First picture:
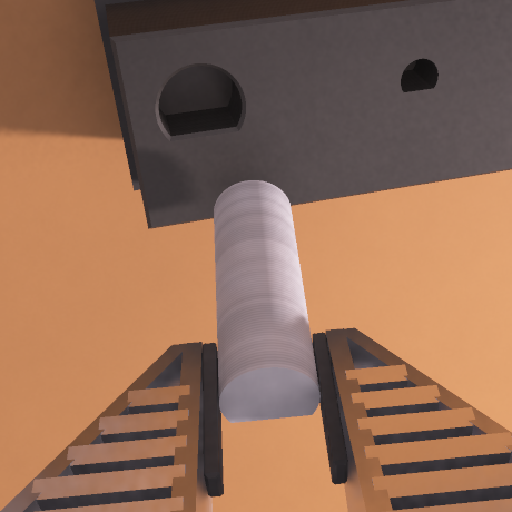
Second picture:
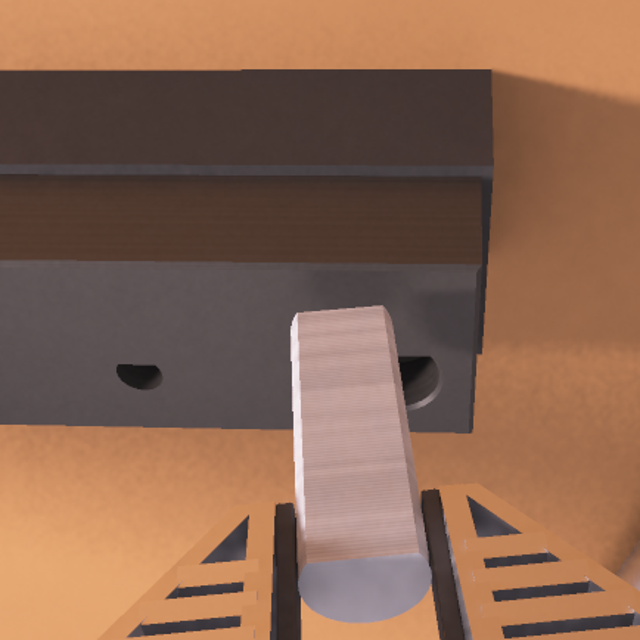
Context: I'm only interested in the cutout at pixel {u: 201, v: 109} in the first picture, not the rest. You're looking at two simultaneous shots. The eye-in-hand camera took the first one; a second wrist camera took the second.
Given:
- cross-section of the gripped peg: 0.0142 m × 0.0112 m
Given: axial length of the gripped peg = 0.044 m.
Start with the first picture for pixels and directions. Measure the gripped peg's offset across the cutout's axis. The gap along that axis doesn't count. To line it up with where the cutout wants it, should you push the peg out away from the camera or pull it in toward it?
Pull in

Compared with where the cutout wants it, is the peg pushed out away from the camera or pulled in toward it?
Pushed out

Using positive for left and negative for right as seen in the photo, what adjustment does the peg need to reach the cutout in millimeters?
+1.8 mm

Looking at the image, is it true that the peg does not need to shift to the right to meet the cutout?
Yes

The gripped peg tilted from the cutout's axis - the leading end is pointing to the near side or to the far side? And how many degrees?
Near side, 4.7°

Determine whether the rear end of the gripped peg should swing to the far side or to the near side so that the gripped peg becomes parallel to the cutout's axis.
Near side

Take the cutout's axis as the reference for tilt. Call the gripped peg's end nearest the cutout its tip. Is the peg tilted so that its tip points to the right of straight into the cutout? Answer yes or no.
yes
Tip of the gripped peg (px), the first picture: (252, 213)
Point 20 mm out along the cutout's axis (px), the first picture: (219, 156)
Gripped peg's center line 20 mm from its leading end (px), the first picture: (259, 285)
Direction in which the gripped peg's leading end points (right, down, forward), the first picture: [-0.09, -0.71, 0.70]
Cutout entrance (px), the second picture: (392, 378)
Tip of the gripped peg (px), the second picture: (342, 333)
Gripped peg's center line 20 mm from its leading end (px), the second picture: (351, 429)
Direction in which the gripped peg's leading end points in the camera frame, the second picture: [-0.09, -0.71, 0.70]
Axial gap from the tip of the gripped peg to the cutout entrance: 8.3 mm
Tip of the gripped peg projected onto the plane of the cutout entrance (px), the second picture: (346, 293)
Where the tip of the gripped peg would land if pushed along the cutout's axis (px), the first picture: (244, 192)
